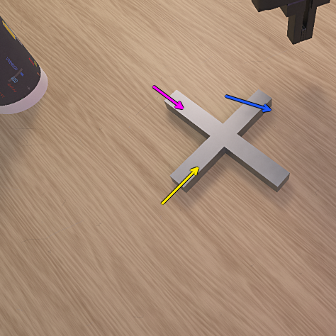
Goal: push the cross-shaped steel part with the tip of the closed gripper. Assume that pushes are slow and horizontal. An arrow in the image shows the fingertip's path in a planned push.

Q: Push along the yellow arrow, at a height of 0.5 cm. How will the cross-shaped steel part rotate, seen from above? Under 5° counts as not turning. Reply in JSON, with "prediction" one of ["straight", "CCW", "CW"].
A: {"prediction": "straight"}
